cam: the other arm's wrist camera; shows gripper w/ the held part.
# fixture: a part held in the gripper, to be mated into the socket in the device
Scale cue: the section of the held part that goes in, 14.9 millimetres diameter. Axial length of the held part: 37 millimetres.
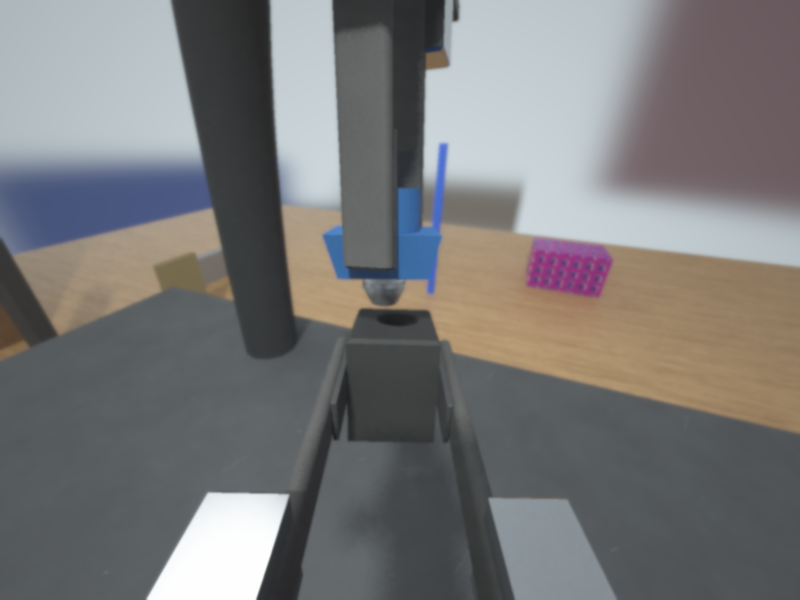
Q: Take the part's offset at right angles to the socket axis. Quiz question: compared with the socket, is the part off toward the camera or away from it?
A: Toward it
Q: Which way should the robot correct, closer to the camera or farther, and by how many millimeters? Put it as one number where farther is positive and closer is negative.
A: +9.4 mm
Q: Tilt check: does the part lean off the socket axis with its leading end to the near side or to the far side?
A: far side
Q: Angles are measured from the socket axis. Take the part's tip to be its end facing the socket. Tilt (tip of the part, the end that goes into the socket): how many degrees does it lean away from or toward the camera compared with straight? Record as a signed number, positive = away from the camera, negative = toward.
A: 3°
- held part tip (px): (384, 301)
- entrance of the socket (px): (397, 318)
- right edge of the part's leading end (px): (397, 301)
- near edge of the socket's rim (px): (398, 325)
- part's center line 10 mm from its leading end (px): (384, 274)
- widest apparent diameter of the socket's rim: 41 px
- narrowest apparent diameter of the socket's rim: 14 px
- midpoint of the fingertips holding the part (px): (388, 260)
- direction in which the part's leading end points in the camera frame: [-0.01, 0.94, 0.33]
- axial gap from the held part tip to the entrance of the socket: 9.3 mm
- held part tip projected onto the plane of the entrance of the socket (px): (383, 326)
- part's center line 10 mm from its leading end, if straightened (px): (384, 273)
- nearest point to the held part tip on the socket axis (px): (398, 295)
